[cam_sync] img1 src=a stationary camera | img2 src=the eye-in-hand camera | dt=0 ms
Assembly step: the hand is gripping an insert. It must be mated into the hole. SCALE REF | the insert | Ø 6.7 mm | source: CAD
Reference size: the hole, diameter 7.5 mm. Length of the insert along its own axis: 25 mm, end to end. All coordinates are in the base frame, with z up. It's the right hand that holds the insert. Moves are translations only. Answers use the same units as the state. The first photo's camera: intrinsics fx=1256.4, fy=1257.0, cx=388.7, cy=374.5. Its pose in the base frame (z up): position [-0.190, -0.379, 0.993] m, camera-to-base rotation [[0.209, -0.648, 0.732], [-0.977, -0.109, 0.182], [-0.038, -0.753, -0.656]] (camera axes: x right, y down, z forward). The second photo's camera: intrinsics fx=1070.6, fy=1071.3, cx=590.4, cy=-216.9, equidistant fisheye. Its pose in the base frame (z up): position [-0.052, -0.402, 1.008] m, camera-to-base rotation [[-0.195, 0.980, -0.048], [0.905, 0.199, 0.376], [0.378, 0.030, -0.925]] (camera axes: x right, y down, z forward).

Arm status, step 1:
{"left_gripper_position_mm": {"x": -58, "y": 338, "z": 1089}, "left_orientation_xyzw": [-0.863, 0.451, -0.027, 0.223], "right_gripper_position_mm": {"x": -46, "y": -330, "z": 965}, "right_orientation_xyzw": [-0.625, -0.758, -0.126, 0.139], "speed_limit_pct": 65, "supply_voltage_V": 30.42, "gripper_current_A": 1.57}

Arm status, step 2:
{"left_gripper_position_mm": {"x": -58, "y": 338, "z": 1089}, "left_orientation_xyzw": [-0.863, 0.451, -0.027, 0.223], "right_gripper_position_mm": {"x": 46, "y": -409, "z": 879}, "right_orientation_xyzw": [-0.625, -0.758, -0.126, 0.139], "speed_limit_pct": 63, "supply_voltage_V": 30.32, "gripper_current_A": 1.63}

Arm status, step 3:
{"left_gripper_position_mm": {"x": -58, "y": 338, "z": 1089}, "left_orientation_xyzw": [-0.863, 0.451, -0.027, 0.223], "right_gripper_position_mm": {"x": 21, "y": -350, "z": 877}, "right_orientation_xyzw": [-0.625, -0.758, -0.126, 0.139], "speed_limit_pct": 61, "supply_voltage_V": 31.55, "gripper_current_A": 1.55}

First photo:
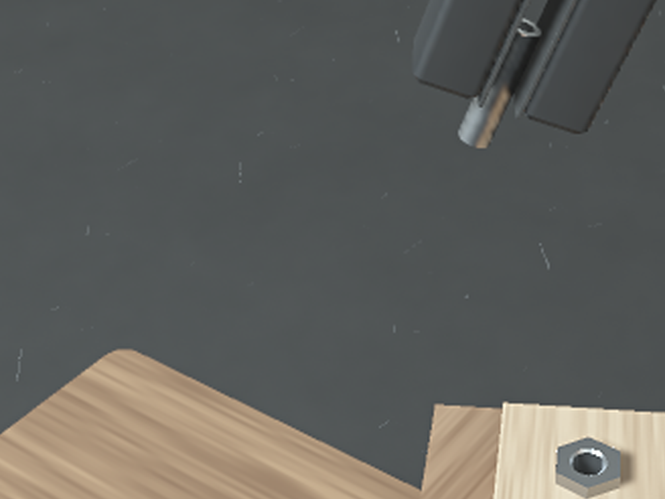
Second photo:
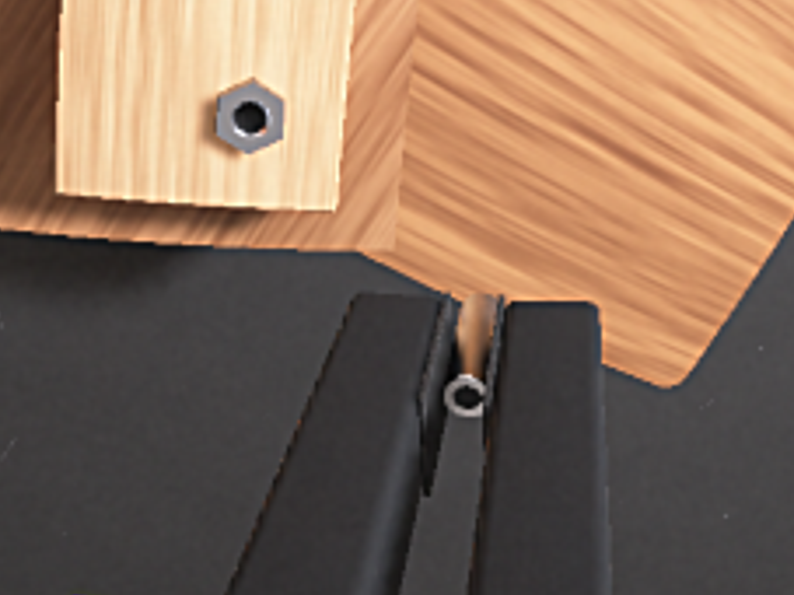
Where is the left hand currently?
{"x": -58, "y": 338, "z": 1089}

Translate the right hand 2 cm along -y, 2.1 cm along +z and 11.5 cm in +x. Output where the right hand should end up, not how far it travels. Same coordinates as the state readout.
{"x": 136, "y": -370, "z": 898}

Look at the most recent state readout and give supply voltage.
31.55 V
